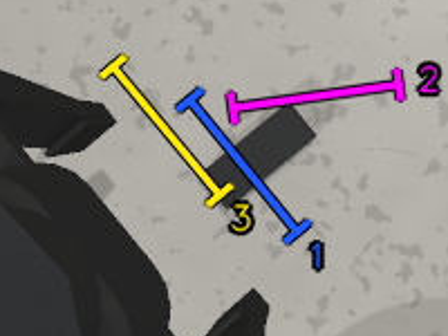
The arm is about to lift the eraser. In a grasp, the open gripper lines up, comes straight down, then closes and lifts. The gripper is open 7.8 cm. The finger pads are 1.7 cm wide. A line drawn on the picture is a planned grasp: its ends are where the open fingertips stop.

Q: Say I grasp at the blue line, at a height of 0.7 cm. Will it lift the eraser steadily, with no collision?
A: Yes
